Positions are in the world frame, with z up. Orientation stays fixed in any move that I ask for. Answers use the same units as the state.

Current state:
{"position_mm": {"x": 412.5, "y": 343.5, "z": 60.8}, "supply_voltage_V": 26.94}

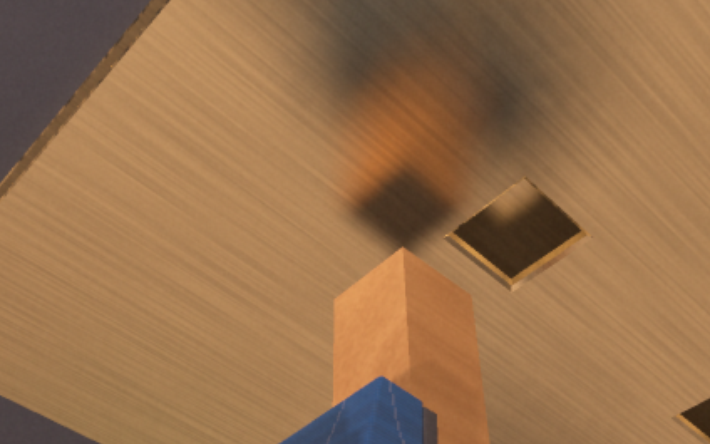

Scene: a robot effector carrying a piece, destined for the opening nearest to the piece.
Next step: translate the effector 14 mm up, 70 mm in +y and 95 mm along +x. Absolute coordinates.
{"x": 507.5, "y": 413.5, "z": 74.8}

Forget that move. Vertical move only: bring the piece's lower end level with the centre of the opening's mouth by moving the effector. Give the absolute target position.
{"x": 412.5, "y": 343.5, "z": 53.3}
